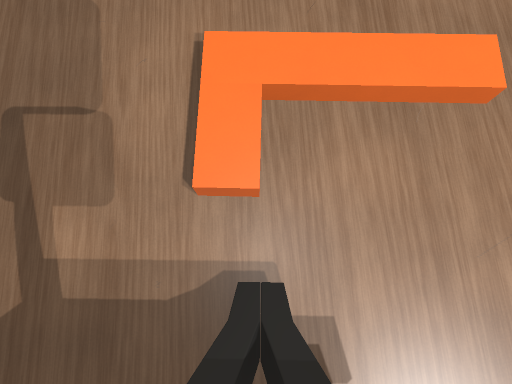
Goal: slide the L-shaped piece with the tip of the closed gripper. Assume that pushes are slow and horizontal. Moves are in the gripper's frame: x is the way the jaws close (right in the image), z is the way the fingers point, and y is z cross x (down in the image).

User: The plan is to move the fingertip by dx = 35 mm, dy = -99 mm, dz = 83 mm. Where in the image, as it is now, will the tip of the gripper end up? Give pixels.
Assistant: [336, 23]

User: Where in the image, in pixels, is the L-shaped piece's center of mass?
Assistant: [317, 85]

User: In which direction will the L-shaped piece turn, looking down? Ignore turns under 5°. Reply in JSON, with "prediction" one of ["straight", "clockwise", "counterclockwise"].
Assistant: {"prediction": "straight"}
